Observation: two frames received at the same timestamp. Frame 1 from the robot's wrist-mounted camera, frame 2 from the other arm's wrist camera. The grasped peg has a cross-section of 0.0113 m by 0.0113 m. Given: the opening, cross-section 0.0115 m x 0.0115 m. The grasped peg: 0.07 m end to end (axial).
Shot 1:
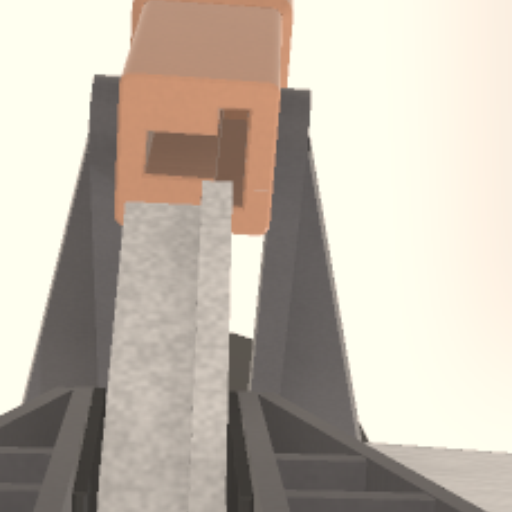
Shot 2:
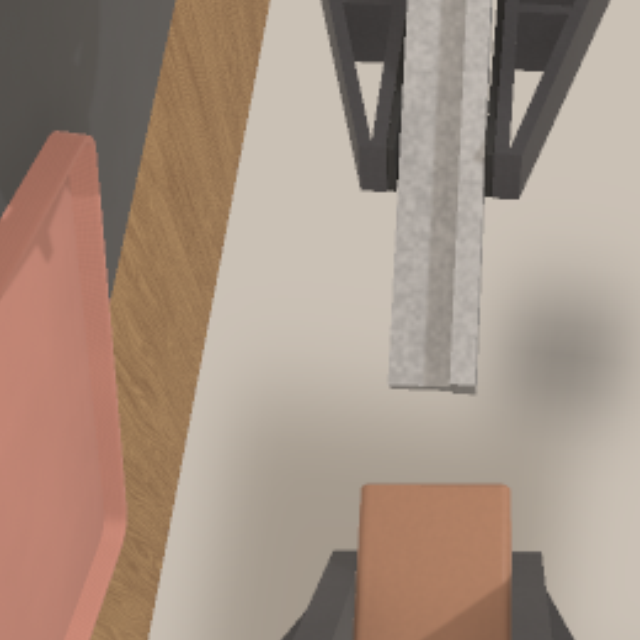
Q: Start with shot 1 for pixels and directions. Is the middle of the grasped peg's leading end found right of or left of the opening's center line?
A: left

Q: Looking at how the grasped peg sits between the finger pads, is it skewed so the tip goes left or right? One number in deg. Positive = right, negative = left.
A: 1

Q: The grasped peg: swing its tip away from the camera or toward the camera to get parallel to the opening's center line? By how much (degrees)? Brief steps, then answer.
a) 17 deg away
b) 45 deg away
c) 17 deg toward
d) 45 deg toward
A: Tip at [177, 222]
30 mm back along its center line: [166, 415]
If it were straight, that would be at [158, 336]
The difference has a component of 83.5 px away from the camera
At about 9.64 px/mm, that's 83.5 / 9.64 = 8.7 mm
Its tail end leans asin(8.7 / 30) = 17° that way, so its tip points toward the camera
Answer: a

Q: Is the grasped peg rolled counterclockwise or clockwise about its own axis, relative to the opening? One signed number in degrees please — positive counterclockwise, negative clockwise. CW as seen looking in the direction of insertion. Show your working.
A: Across its tip, its midline runs from [125, 219] to [229, 224]
Matched to the opening, that would run from [125, 219] to [229, 225]
So it's rolled about 1° counterclockwise
Answer: 1

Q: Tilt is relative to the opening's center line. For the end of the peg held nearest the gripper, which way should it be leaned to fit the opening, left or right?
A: left

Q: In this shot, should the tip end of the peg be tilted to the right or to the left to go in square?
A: It should be tilted to the right.

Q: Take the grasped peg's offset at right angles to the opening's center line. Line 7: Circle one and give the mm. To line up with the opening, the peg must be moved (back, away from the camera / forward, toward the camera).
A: Forward, toward the camera, 2.5 mm

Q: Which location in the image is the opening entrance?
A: [195, 157]

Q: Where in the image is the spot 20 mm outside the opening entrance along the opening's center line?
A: [186, 217]

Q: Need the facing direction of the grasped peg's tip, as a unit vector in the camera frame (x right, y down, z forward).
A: [0.03, -0.70, 0.71]

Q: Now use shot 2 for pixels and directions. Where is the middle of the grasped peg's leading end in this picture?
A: [432, 388]

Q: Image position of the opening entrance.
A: [438, 506]

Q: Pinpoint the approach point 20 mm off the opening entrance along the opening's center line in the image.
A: [442, 363]

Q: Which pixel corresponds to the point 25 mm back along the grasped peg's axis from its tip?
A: [441, 202]

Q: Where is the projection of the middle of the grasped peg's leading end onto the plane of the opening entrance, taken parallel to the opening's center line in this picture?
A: [429, 500]

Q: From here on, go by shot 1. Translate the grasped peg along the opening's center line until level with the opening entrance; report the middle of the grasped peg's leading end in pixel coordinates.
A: [185, 176]

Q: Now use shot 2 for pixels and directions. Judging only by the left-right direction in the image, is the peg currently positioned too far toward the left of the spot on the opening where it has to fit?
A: Yes
